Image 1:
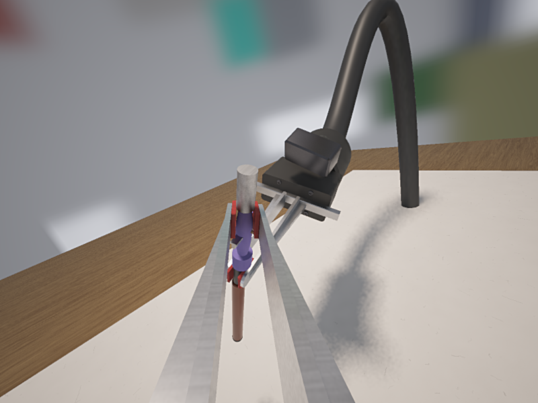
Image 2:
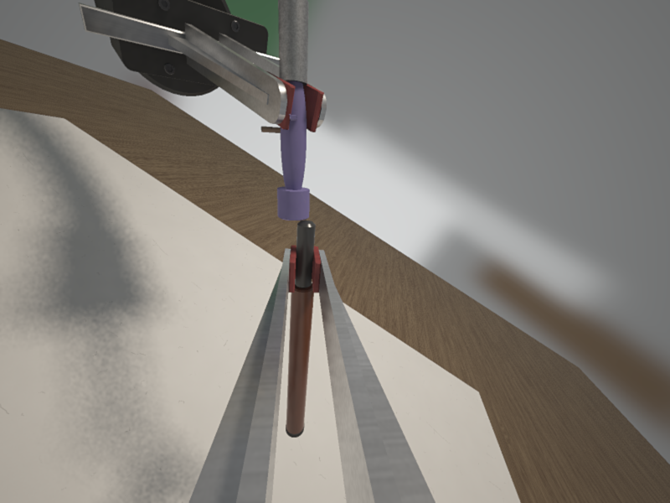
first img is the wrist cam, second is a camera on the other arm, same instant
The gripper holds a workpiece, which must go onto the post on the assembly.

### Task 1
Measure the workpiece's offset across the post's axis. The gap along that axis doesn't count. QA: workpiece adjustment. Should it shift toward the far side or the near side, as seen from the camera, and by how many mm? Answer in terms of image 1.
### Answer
Far side, 6.4 mm
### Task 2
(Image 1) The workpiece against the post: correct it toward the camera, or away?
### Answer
away
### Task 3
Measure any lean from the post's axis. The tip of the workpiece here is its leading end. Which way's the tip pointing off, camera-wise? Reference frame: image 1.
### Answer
Away from the camera.
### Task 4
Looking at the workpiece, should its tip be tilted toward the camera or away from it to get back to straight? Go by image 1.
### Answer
toward
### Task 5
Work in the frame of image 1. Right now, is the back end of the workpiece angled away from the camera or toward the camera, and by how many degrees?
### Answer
Toward the camera, 2 degrees
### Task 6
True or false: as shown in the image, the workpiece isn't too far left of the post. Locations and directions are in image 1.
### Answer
True
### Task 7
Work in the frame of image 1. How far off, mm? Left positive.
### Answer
-1.9 mm
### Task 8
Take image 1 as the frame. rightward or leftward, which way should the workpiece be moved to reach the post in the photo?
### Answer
leftward
